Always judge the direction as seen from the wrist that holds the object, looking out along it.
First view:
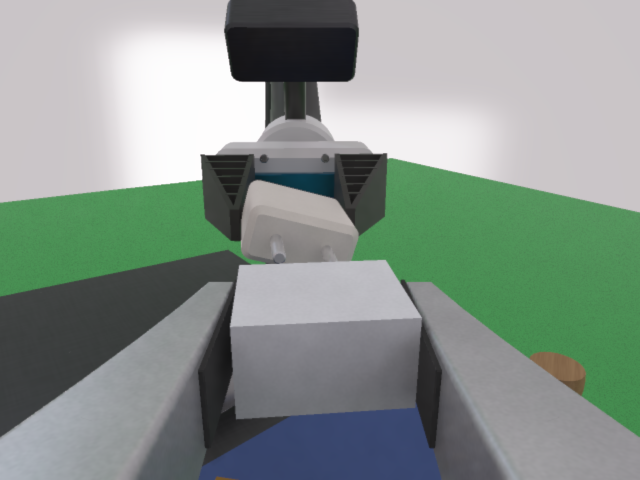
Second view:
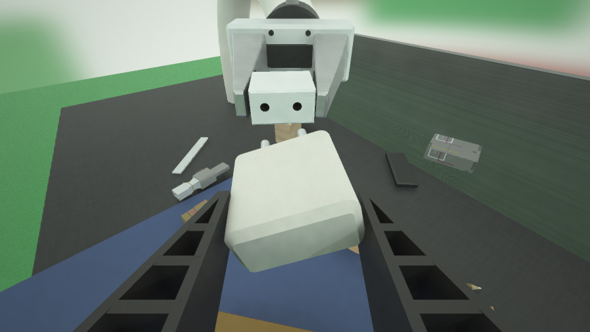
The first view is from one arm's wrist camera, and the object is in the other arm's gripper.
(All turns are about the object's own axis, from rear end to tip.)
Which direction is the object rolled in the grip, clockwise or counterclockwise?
Counterclockwise
